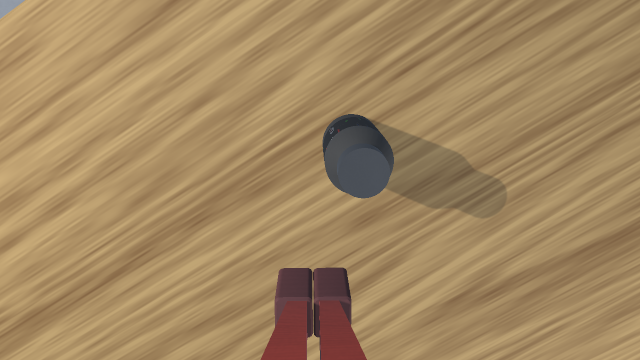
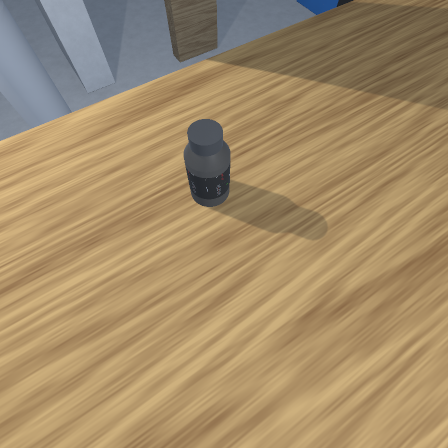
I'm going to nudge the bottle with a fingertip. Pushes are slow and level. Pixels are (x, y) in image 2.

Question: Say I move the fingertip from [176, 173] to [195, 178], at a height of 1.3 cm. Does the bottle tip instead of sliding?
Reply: No.
